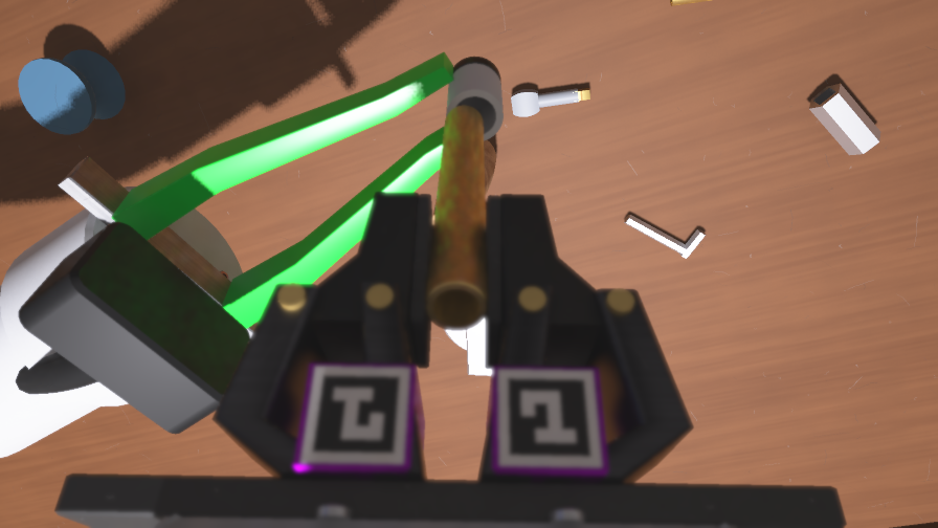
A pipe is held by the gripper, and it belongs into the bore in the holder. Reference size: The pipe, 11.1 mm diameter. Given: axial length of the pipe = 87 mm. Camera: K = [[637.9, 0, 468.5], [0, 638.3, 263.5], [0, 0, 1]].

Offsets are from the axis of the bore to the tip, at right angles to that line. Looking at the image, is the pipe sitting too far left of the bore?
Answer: Yes
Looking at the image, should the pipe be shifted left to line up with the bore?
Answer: No
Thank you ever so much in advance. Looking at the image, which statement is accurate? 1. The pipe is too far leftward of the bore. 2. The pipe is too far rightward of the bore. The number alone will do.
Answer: 1
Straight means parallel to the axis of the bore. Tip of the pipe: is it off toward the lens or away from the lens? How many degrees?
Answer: Away from the lens, 6°
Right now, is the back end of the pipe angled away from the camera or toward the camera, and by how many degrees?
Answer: Toward the camera, 6 degrees
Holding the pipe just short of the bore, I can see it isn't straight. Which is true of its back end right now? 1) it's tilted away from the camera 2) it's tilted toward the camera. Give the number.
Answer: 2
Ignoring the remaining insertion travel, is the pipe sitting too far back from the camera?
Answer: Yes.
